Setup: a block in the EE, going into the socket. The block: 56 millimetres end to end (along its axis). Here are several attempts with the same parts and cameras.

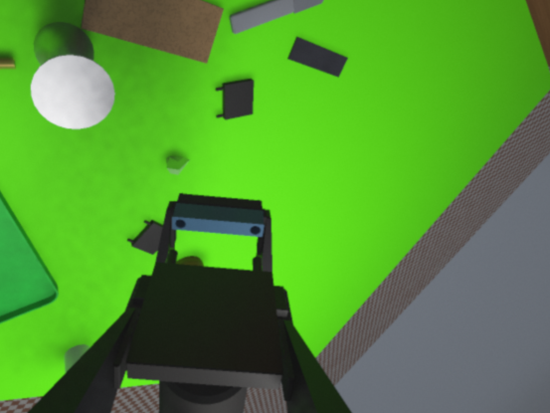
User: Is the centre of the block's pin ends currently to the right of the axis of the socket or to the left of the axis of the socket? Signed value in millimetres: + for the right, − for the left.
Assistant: 0
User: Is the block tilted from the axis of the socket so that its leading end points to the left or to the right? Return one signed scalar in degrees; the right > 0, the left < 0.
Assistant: 0.0
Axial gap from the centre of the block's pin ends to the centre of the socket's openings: 21 mm

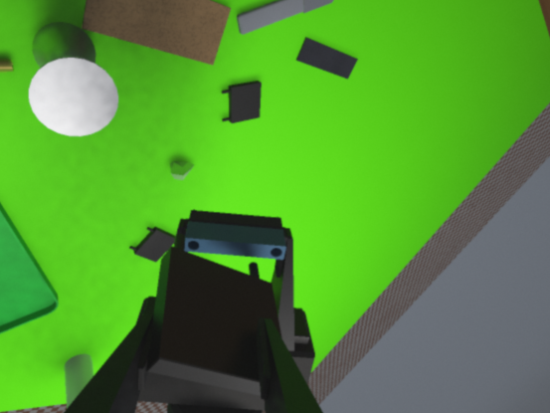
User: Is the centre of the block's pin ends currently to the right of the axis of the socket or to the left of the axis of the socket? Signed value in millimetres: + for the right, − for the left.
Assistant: -8
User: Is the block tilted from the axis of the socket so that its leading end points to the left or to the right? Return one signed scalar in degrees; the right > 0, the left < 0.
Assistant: -5.1
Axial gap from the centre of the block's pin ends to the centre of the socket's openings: 3 mm

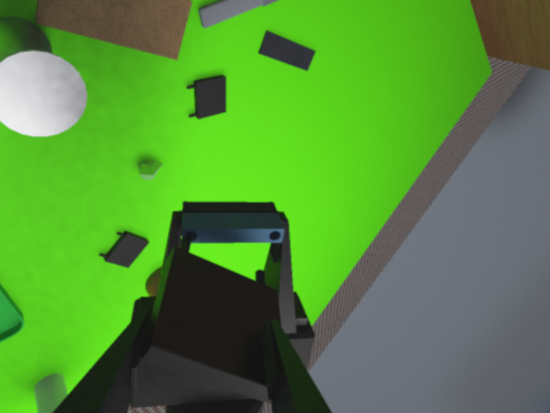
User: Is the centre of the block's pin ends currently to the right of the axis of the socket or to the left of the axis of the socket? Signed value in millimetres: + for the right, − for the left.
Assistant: -6
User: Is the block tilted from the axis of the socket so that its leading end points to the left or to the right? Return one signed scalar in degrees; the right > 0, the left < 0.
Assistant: +8.0
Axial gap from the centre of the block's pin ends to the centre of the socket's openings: 3 mm

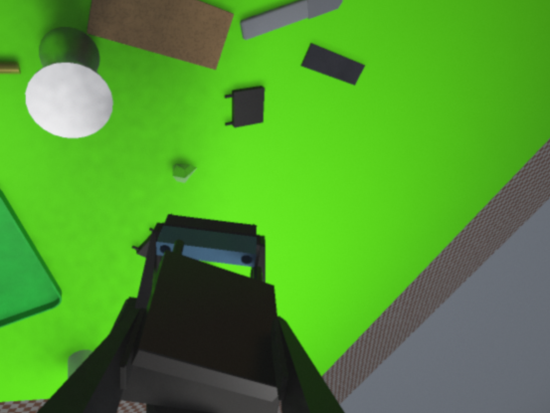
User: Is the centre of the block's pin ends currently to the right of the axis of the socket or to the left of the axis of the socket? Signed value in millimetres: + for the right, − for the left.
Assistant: +6
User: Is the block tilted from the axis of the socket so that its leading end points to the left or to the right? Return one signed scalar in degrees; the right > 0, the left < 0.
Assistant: -3.1
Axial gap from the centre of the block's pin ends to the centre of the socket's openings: 2 mm

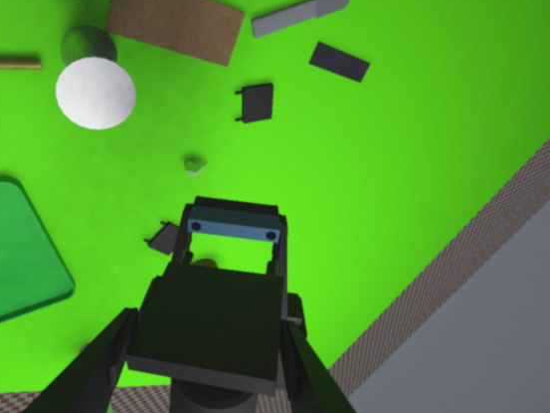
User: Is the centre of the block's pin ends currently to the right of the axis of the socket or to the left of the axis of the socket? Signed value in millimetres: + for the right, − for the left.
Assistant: 0
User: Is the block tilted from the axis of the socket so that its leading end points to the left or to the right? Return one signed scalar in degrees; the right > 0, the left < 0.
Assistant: +6.0
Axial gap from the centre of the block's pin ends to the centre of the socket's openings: 20 mm
